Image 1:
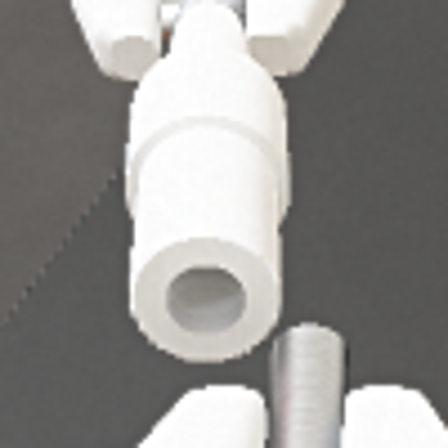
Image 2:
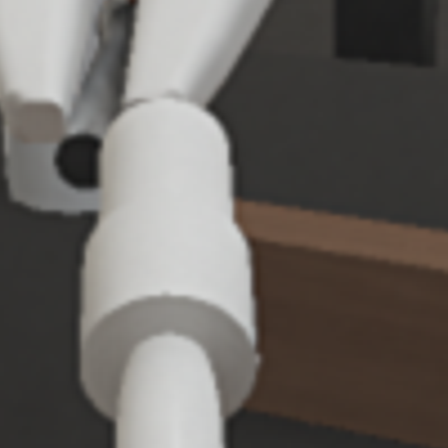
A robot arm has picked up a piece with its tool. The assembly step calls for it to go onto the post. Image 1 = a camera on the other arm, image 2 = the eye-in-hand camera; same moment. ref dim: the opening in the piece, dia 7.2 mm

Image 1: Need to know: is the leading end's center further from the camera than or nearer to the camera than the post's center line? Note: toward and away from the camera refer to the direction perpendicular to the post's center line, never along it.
Nearer

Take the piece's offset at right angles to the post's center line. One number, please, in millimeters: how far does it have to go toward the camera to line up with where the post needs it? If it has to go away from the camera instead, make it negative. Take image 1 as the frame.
-1.2 mm

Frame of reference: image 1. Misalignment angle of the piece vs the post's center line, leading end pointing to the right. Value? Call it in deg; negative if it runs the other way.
+4

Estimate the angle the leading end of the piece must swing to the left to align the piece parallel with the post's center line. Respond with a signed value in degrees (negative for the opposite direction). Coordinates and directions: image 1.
+4

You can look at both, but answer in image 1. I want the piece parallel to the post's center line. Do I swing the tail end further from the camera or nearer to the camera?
Nearer

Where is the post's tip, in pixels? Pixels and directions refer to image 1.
(310, 353)

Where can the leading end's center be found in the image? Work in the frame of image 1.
(205, 300)

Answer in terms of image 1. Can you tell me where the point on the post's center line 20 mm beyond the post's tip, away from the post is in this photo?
(318, 207)

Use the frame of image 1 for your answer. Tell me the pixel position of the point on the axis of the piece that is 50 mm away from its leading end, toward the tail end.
(209, 66)

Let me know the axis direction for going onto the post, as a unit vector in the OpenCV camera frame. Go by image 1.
[-0.02, 0.74, -0.68]

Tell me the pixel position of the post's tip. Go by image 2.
(84, 161)

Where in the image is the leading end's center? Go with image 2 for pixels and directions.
(165, 154)

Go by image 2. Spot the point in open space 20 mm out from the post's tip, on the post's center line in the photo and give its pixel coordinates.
(59, 233)

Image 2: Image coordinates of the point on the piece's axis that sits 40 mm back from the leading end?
(168, 388)

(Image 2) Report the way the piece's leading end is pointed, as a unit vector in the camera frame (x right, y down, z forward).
[-0.03, -0.69, 0.73]

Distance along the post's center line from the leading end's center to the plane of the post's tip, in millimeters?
4.3 mm

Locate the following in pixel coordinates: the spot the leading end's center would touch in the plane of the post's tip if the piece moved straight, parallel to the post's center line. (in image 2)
(168, 140)

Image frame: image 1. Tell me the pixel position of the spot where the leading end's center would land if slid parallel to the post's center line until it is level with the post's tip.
(202, 333)

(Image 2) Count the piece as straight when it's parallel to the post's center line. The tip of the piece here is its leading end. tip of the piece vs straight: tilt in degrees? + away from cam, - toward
-9°

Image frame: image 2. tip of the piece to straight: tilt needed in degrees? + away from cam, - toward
+9°
